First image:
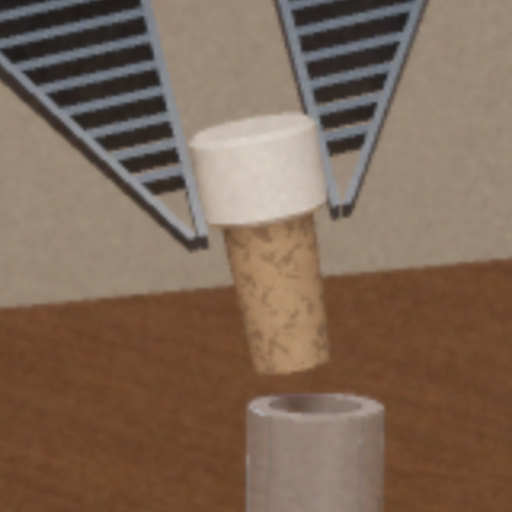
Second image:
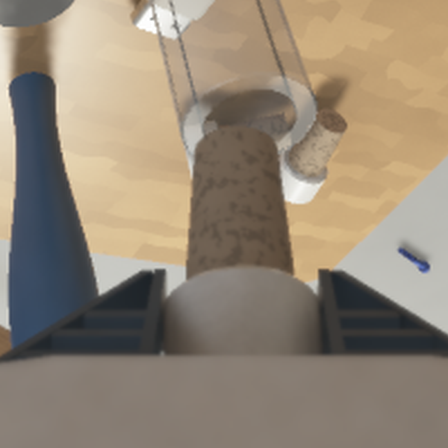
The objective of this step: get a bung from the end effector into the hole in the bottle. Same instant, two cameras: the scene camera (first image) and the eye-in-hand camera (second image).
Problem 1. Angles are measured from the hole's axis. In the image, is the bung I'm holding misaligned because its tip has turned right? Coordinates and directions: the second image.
Yes
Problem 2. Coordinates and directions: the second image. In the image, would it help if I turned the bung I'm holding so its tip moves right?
No
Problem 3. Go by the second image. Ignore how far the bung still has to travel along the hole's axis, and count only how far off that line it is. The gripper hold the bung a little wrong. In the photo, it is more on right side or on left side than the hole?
Left side
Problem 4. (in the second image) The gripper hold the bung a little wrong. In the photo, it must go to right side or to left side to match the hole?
Right side
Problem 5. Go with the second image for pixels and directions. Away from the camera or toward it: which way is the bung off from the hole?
toward
